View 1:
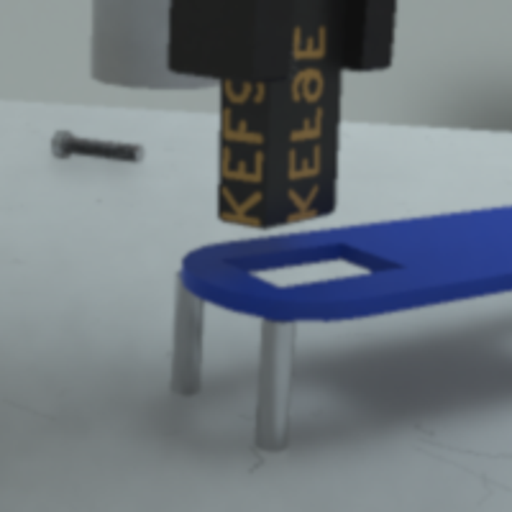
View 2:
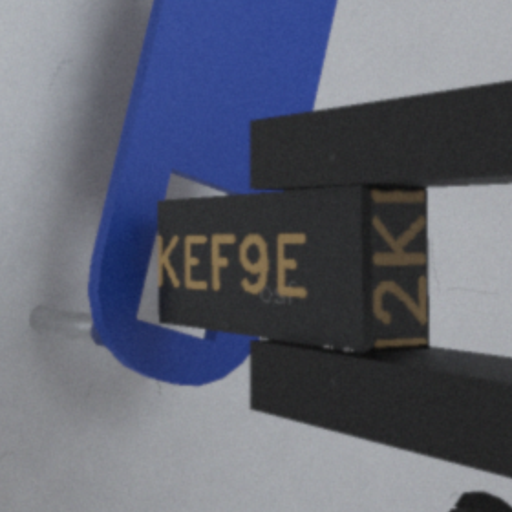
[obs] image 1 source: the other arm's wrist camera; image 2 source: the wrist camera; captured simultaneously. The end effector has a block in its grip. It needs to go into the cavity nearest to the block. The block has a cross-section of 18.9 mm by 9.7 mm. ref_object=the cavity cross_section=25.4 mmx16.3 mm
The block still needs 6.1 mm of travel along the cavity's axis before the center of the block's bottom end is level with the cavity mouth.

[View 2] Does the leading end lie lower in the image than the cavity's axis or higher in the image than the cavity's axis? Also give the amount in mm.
lower, 0.9 mm

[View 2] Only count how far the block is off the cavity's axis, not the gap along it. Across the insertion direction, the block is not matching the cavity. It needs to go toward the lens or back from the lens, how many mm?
Back from the lens, 7.2 mm.

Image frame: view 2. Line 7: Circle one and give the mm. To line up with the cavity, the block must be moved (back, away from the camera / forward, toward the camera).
Back, away from the camera, 7.2 mm

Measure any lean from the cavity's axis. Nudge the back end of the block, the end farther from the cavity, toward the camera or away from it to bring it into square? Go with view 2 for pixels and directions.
Away from it

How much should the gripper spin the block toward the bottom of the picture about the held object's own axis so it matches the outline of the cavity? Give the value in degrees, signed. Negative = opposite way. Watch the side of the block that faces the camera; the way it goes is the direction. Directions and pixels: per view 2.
-16

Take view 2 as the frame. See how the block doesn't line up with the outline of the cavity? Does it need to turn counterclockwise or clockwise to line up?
clockwise
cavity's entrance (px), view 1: [313, 263]
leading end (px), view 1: [277, 218]
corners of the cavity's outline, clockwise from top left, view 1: [219, 259], [342, 243], [407, 267], [280, 286]
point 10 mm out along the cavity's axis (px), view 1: [317, 202]
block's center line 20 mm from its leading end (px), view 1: [281, 95]
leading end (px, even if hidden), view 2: [182, 261]
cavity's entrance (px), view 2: [193, 255]
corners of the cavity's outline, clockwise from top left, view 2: [172, 168], [247, 196], [215, 341], [136, 318]
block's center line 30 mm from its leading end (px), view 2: [332, 265]
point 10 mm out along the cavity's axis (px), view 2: [237, 257]
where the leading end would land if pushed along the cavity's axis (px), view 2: [157, 259]
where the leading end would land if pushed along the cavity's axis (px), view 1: [275, 254]
